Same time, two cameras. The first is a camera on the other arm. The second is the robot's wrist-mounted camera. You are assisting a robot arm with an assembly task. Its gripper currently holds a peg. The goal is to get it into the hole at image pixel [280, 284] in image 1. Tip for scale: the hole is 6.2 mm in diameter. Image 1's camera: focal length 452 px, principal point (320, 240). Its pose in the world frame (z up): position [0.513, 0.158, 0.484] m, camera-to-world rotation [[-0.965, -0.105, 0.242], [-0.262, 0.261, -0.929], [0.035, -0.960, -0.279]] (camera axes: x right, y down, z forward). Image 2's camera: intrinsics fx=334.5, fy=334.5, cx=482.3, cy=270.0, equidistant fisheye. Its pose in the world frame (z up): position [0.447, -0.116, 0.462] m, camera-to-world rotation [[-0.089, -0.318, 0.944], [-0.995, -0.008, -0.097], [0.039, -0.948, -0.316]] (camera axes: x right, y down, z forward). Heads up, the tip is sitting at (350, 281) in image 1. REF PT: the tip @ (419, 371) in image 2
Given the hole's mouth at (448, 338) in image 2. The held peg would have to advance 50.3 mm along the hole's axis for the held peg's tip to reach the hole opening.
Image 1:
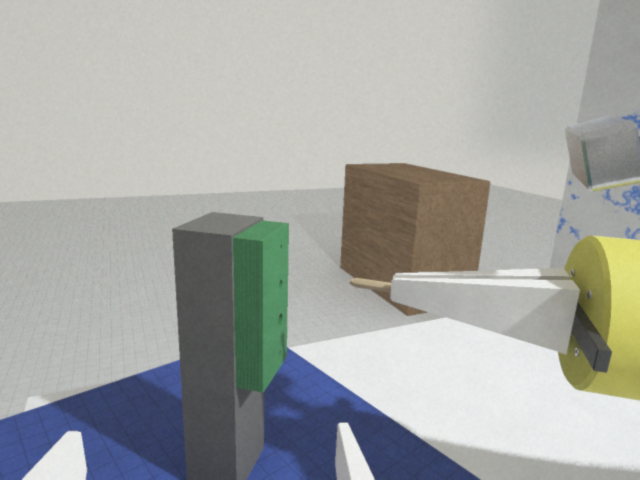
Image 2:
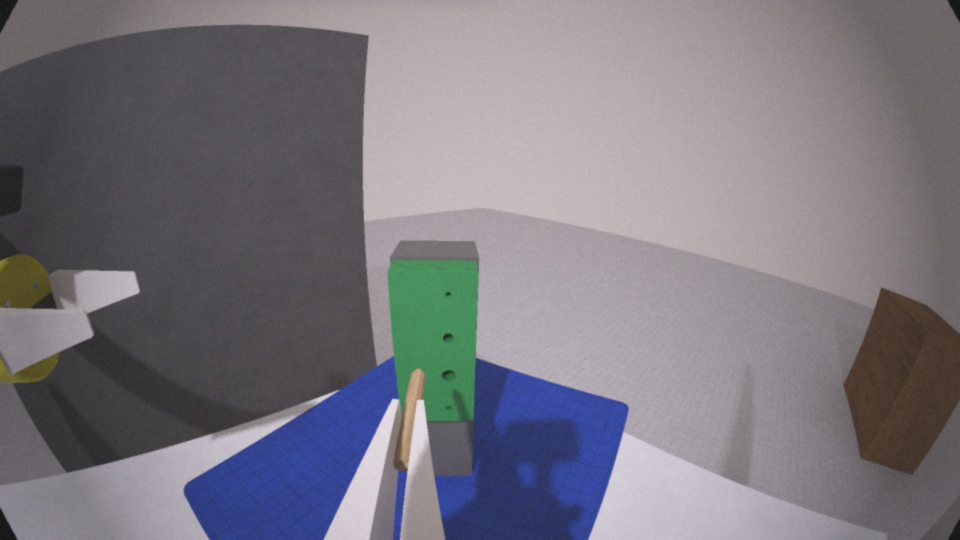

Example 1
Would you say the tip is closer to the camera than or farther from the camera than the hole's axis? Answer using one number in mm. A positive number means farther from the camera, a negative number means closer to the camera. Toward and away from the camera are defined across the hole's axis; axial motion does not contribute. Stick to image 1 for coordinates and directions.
-15.9
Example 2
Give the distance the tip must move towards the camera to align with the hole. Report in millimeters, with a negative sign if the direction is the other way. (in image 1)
-15.9
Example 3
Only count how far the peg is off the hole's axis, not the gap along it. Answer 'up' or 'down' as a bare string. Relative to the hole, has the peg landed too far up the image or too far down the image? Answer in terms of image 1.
up
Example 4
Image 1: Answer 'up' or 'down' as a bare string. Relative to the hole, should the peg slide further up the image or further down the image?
down
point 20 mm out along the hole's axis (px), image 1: (308, 287)
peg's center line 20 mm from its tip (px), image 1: (381, 286)
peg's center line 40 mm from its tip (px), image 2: (406, 442)
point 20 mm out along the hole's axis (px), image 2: (448, 357)
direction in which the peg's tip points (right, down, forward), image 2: [-0.05, -0.32, 0.95]
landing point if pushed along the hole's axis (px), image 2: (426, 317)
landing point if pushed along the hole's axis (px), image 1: (274, 271)
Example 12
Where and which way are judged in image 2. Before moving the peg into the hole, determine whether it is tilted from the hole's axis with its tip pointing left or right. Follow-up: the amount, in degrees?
right, 2 degrees
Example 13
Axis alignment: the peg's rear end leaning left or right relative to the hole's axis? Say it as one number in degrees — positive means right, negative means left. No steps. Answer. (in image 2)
-2
